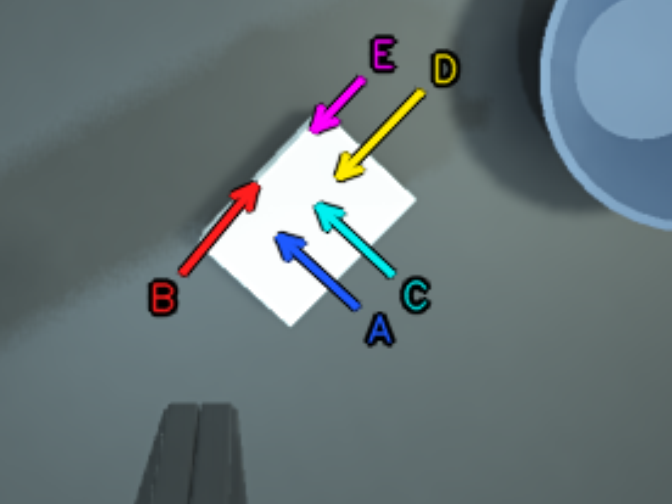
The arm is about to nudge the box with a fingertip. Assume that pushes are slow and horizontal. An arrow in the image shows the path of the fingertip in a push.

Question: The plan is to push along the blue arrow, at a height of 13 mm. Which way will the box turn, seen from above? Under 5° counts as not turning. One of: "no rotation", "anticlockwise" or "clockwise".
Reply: clockwise
